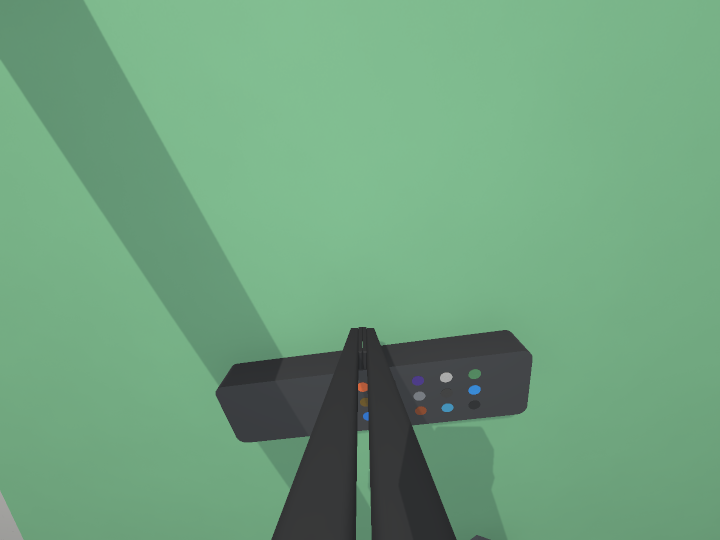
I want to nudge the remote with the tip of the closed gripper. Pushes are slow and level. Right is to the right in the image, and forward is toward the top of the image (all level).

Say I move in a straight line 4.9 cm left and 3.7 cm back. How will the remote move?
It slides, and turns counterclockwise by about 10° (seen from above).
